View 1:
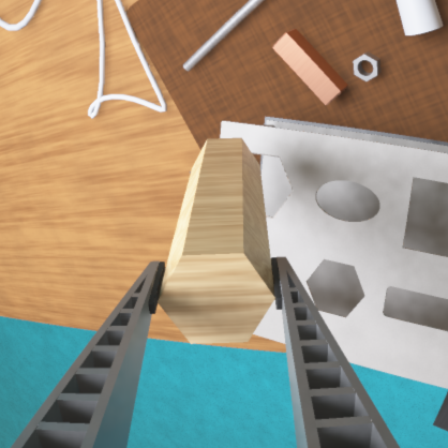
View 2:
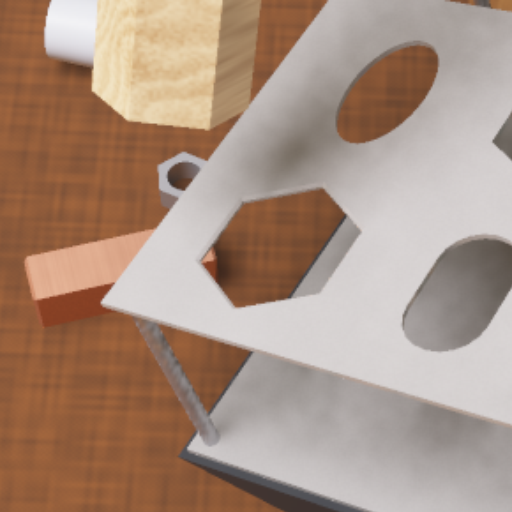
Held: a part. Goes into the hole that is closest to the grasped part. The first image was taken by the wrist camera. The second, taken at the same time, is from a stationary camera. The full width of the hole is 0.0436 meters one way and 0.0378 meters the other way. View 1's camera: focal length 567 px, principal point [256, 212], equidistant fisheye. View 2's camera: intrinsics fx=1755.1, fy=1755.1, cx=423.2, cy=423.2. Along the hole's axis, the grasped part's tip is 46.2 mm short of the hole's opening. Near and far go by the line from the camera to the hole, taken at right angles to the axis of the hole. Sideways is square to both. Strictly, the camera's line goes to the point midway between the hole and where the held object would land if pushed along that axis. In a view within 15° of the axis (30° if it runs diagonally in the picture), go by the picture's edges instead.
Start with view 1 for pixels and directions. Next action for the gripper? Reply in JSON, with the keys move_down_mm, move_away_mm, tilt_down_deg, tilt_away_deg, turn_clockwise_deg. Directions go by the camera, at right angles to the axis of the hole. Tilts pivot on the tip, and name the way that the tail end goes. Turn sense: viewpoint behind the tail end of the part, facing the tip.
{"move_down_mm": 14.3, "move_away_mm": 5.7, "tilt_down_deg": -18, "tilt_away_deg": 26, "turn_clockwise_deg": 5}
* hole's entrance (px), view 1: [260, 184]
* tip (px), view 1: [225, 166]
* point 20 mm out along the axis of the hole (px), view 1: [244, 188]
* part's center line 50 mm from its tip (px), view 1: [223, 198]
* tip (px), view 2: [170, 99]
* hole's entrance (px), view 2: [279, 243]
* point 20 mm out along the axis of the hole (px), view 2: [254, 189]
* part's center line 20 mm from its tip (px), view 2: [178, 19]
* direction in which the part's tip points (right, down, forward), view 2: [-0.16, 0.85, 0.51]
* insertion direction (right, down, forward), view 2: [0.24, 0.59, 0.77]
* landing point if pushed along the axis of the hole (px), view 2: [232, 229]
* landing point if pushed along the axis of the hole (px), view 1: [263, 160]
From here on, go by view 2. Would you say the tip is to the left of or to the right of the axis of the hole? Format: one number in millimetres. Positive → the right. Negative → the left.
-9.3
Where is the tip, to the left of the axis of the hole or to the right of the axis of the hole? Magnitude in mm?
left, 9.3 mm
